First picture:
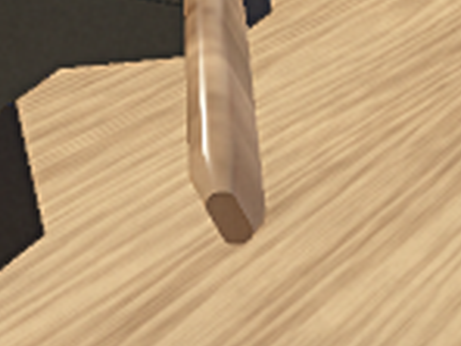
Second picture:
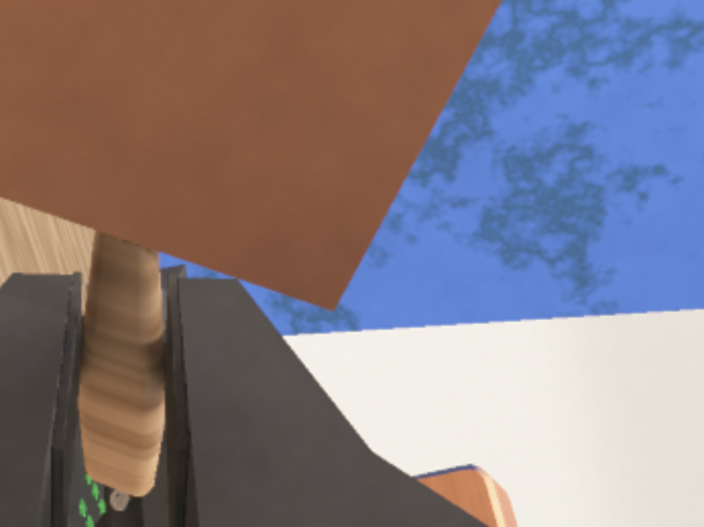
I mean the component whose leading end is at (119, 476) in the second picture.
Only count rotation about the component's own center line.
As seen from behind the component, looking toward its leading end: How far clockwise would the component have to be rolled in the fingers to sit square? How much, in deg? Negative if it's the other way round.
-18

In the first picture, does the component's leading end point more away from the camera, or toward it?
Toward

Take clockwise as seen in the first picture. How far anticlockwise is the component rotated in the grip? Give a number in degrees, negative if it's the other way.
18

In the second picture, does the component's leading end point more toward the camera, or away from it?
Away
